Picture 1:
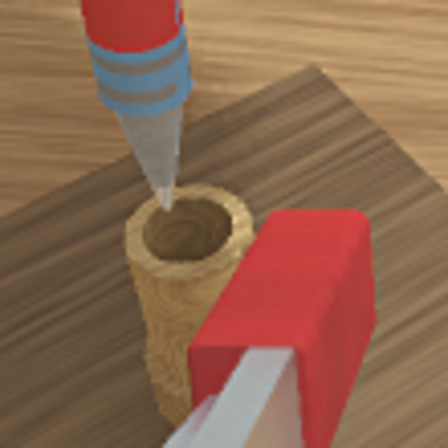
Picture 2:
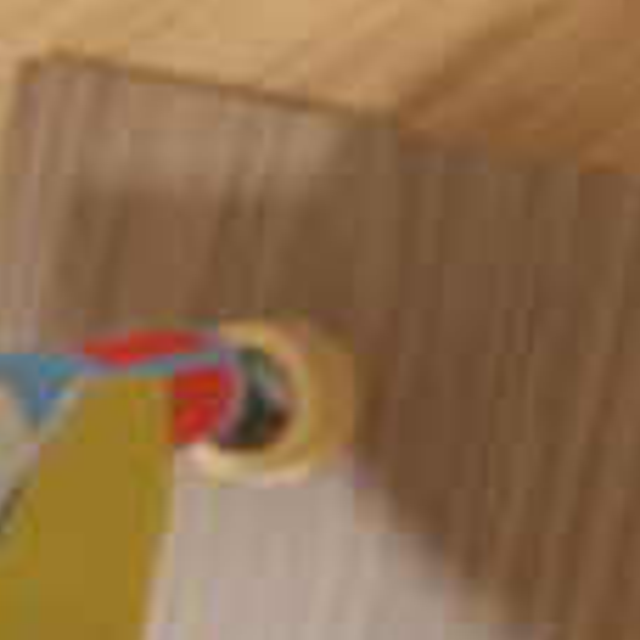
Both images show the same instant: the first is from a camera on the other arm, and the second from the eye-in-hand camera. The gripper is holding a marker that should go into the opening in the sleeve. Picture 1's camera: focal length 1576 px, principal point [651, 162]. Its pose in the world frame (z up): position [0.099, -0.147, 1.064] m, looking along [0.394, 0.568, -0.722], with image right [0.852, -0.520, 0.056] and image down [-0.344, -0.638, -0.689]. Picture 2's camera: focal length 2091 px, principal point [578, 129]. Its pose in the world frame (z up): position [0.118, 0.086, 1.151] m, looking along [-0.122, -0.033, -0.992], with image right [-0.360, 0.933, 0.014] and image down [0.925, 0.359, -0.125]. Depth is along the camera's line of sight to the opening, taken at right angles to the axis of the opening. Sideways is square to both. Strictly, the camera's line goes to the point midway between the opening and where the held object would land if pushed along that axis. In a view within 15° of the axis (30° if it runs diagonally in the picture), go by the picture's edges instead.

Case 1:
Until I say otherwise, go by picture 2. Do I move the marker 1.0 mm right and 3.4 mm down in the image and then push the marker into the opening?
Not yet. Swing the marker's rear end 3° up in the image, pivoting on its leading end. Then make that move, and slide it straight in.
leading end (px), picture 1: [167, 207]
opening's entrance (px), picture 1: [187, 229]
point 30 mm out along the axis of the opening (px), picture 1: [158, 107]
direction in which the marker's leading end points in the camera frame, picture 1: [-0.09, 0.72, 0.69]
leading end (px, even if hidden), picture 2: [224, 375]
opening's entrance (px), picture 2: [241, 400]
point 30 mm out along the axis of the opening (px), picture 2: [206, 401]
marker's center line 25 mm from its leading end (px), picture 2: [193, 384]
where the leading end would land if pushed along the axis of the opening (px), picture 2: [234, 376]
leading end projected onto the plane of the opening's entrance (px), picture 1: [176, 243]
